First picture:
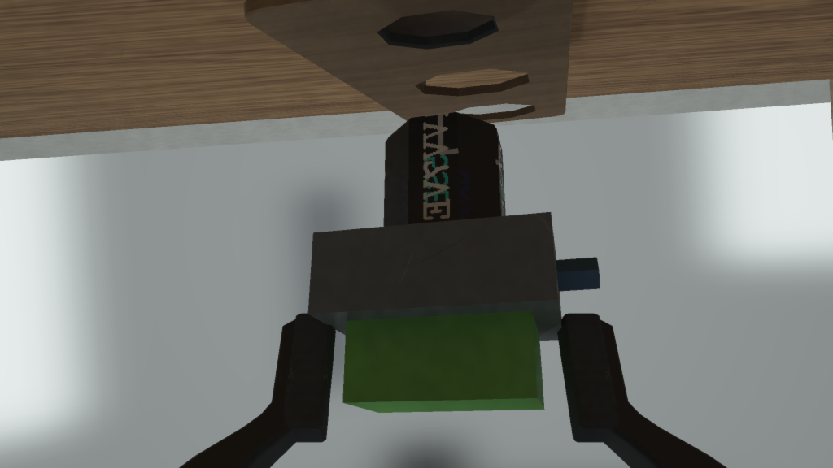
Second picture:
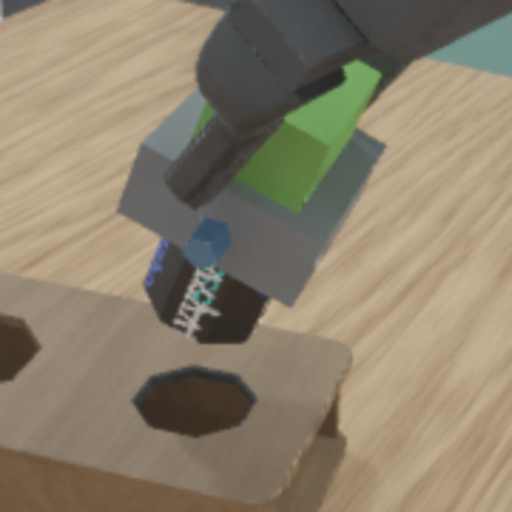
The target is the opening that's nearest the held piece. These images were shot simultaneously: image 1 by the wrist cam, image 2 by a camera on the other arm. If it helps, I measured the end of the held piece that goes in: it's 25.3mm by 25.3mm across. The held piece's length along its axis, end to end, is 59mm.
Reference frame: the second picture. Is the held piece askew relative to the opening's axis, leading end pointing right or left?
left
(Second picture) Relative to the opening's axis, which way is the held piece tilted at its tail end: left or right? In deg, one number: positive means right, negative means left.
19.5
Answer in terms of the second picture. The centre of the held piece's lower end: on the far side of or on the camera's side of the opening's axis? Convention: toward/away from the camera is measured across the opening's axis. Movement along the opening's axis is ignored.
camera's side
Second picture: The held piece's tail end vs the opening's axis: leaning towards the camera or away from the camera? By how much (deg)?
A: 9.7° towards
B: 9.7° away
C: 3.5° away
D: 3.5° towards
A
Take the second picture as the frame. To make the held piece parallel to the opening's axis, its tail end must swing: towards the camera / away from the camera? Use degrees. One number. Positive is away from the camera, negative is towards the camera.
9.7
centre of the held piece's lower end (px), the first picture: [444, 141]
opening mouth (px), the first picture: [438, 31]
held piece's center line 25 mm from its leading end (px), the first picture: [446, 243]
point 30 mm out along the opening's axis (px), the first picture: [447, 159]
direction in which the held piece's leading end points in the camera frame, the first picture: [0.00, -0.93, 0.36]
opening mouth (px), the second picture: [195, 399]
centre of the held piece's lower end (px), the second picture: [202, 304]
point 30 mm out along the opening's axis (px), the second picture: [192, 286]
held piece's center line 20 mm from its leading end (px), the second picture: [232, 235]
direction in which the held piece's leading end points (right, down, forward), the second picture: [-0.41, 0.66, 0.63]
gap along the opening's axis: 26.0 mm
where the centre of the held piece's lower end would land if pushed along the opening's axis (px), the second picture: [204, 401]
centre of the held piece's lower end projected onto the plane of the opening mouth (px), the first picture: [437, 28]
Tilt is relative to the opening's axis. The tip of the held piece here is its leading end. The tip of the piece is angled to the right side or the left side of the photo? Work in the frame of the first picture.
It is angled to the right side.
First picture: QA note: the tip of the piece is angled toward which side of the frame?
Right
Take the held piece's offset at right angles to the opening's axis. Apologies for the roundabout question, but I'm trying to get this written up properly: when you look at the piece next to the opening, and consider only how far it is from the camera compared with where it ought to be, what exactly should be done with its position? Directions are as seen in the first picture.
Move it farther from the camera
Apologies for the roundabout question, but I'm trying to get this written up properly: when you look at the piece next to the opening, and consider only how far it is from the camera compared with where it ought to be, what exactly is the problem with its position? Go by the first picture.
It's too close to the camera
